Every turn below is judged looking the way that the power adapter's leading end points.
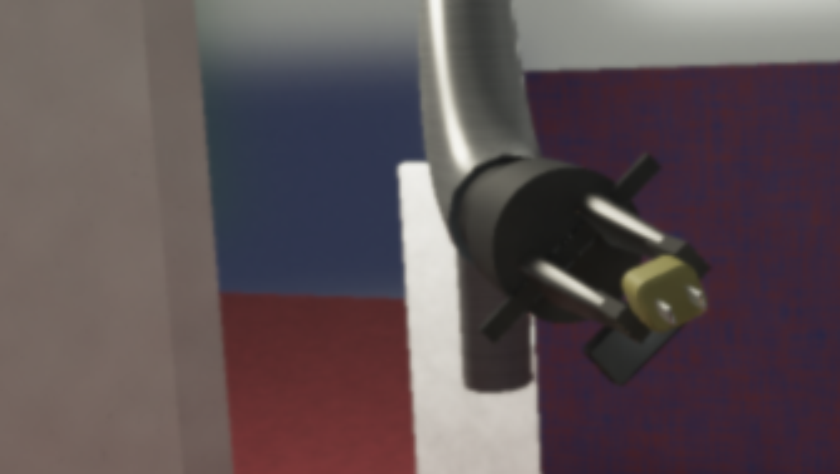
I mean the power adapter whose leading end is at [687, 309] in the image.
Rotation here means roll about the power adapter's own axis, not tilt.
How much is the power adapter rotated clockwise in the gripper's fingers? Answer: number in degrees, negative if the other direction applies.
-21
